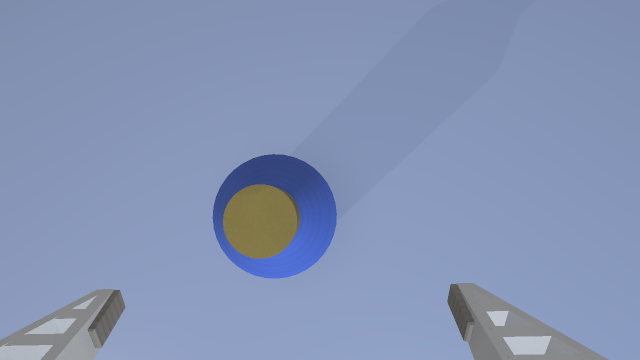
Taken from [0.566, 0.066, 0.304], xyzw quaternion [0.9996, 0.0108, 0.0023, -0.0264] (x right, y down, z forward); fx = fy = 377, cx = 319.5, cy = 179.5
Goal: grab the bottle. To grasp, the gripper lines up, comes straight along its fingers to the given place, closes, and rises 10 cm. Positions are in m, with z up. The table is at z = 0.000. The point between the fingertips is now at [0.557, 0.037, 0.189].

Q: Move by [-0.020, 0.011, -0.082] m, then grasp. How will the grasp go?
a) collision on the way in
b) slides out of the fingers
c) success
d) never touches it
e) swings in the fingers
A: c

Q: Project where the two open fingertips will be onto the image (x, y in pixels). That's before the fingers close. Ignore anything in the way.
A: [167, 235] and [356, 231]

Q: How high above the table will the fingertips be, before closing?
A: 0.107 m

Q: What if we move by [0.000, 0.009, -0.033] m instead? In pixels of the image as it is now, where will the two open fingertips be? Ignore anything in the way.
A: [168, 252] and [419, 248]

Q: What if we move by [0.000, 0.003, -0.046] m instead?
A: [179, 263] and [411, 259]

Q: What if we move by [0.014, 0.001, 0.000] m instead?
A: [169, 295] and [493, 289]

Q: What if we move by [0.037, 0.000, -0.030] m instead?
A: [260, 279] and [516, 275]

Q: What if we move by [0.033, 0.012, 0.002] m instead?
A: [232, 262] and [558, 256]

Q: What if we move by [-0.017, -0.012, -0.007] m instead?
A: [78, 330] and [386, 325]

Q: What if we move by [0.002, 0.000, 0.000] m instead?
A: [129, 298] and [454, 292]
